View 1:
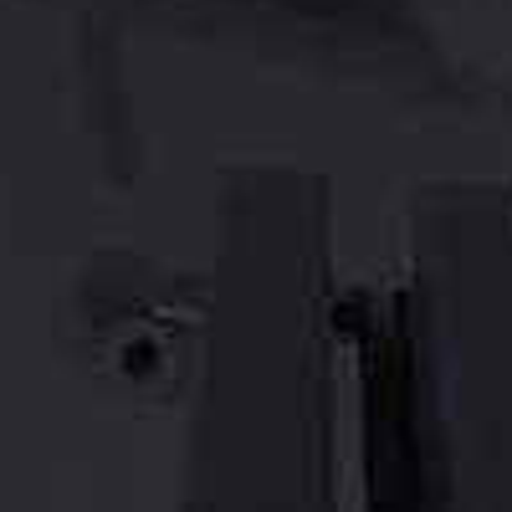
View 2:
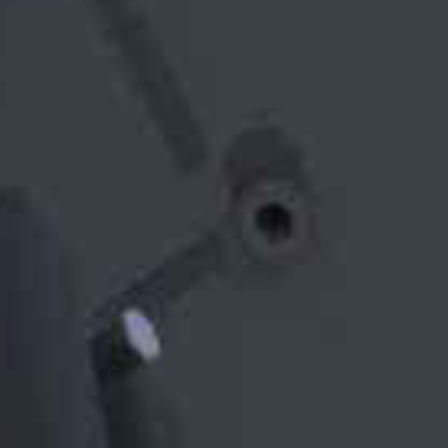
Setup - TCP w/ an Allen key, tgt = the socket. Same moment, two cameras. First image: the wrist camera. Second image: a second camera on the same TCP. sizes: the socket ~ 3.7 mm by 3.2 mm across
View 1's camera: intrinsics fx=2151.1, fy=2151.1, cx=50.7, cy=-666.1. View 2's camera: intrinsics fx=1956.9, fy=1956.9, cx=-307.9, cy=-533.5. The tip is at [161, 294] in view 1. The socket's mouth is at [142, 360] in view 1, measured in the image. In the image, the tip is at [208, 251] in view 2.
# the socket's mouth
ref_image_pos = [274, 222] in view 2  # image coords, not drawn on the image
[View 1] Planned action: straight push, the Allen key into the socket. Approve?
No. Tilt the Allen key's rear end 14° left and 15° to the far side, pivoting on its tip. Turn it 12° clockwise, as seen from its rear end. Move the Allen key 2.6 mm left and 5.9 mm to the far side. Then push it straight in.

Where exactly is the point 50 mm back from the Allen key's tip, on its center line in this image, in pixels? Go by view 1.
[360, 316]

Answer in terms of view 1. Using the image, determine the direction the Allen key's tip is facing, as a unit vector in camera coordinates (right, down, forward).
[-0.21, 0.37, 0.90]

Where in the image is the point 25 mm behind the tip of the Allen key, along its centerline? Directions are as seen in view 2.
[99, 328]

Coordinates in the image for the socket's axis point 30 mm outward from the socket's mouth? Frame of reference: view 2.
[287, 326]

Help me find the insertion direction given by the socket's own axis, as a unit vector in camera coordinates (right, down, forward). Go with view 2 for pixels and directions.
[0.25, 0.10, 0.96]

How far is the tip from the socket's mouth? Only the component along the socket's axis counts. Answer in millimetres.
2.2 mm

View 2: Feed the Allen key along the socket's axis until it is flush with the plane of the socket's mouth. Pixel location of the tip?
[208, 244]

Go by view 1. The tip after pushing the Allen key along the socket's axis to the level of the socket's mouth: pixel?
[160, 285]
